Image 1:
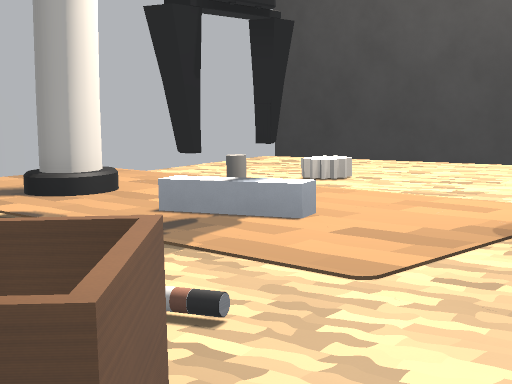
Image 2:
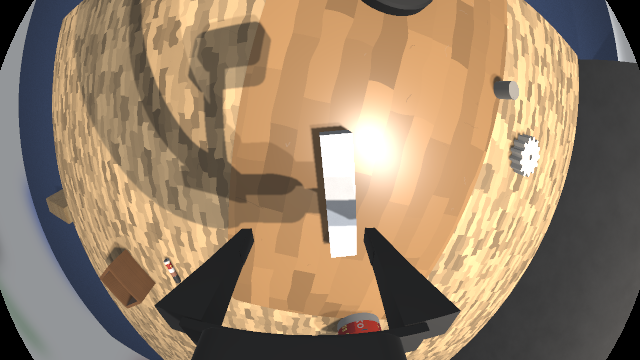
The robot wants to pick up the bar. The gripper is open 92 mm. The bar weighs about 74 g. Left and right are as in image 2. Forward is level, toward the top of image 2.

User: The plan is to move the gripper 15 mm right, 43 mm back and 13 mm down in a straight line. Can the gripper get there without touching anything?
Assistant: Yes
